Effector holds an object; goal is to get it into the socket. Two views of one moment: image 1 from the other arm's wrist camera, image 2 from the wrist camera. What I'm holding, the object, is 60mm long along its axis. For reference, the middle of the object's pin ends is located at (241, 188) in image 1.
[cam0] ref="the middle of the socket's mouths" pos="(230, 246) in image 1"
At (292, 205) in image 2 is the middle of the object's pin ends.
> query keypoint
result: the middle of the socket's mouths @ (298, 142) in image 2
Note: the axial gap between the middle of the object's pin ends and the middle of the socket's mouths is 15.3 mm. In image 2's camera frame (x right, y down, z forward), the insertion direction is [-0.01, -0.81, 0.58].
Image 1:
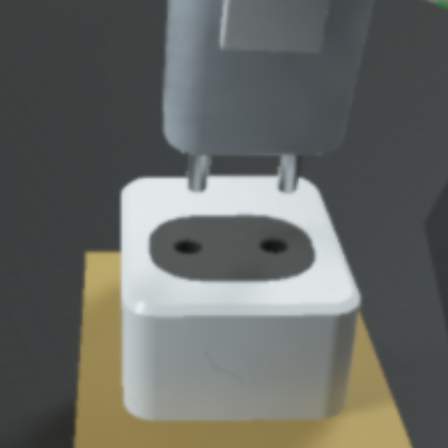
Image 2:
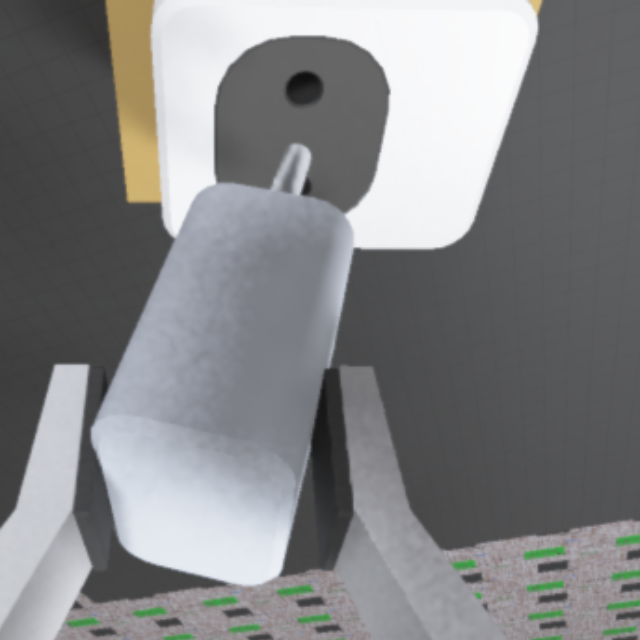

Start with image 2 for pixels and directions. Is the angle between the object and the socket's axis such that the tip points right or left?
Right
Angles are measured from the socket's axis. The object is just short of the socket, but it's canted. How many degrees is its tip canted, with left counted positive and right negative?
-15°
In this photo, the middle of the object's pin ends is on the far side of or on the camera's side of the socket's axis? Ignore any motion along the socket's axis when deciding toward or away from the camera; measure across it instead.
Far side
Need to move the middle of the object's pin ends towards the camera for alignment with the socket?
Yes
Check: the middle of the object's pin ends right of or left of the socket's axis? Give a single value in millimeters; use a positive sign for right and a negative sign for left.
-2
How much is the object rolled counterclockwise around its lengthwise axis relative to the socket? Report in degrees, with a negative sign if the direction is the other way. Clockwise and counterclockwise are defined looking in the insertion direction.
0
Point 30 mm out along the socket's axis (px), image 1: (237, 121)
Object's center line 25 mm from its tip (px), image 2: (257, 314)
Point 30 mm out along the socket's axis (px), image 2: (311, 259)
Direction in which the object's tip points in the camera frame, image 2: [0.25, -0.80, 0.55]
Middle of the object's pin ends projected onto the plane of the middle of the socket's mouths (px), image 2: (287, 149)
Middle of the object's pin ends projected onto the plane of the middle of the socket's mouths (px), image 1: (238, 250)
